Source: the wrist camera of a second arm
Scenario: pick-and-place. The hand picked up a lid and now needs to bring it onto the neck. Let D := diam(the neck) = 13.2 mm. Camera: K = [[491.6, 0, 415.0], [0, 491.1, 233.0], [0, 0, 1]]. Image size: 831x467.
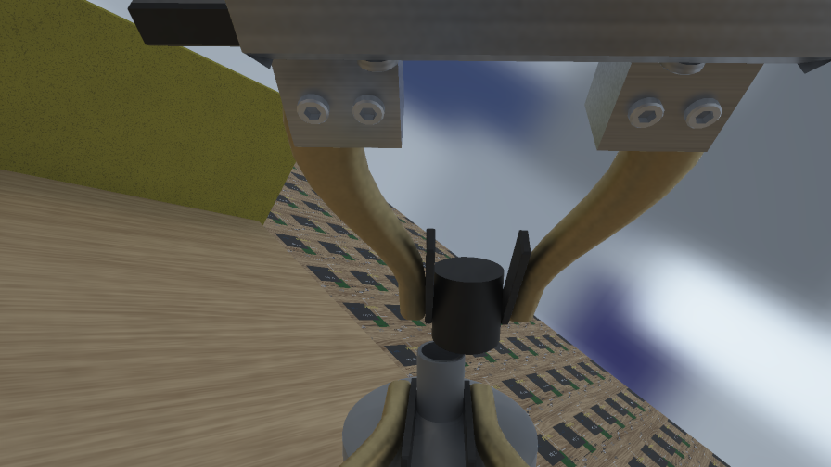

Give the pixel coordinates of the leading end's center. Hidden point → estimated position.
(465, 337)
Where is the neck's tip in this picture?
(441, 350)
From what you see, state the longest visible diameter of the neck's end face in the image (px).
48
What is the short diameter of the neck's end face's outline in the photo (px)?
23
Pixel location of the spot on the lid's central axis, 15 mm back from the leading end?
(467, 287)
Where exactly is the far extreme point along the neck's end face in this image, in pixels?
(442, 339)
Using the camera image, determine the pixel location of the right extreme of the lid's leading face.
(499, 339)
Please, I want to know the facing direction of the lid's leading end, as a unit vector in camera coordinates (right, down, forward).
[-0.01, 0.96, 0.29]
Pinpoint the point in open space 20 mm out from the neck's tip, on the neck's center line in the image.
(442, 281)
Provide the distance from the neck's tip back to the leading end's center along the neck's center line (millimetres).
3.4
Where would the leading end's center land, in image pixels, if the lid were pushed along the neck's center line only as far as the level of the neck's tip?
(465, 348)
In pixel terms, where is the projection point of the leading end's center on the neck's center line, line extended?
(441, 339)
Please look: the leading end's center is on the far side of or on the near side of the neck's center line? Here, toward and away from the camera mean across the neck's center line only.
Far side
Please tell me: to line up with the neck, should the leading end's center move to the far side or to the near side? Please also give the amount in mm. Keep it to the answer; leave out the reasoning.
1.8 mm to the near side
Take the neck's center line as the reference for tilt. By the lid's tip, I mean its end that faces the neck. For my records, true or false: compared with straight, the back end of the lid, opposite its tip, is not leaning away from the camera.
True
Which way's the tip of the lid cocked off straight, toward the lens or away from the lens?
Away
